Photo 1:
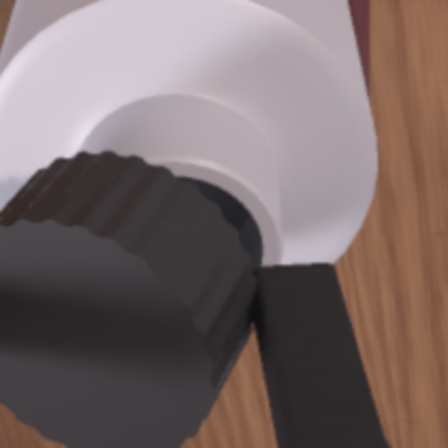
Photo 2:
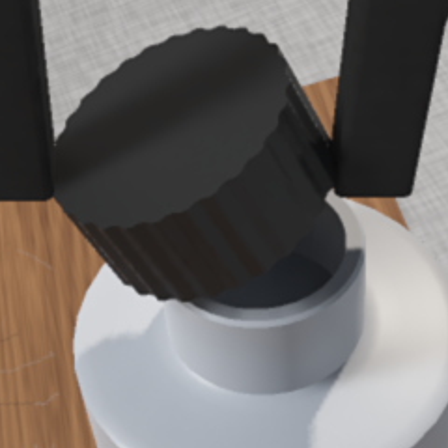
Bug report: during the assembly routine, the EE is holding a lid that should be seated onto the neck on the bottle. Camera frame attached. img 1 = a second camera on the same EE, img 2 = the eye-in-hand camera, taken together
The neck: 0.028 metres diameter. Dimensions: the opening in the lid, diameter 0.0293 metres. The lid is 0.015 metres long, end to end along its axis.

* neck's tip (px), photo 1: (172, 250)
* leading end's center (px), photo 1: (130, 268)
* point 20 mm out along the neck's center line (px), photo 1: (168, 361)
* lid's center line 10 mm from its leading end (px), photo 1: (95, 318)
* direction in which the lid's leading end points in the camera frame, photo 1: [0.38, -0.40, 0.83]
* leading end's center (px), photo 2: (217, 198)
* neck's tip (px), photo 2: (259, 241)
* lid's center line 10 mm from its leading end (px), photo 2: (182, 147)
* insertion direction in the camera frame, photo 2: [0.10, 0.66, 0.75]
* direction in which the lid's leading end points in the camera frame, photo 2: [0.45, 0.60, 0.66]
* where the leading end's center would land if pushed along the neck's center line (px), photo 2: (221, 231)
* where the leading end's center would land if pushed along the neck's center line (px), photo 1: (133, 235)
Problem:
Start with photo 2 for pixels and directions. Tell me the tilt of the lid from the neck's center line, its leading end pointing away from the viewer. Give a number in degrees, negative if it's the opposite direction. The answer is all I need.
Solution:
-1
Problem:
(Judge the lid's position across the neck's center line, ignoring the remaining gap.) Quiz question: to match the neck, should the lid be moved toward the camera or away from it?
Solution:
Toward it
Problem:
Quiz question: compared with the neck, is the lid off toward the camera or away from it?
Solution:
Away from it
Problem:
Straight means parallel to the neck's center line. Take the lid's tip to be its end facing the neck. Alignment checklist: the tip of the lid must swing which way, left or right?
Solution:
left
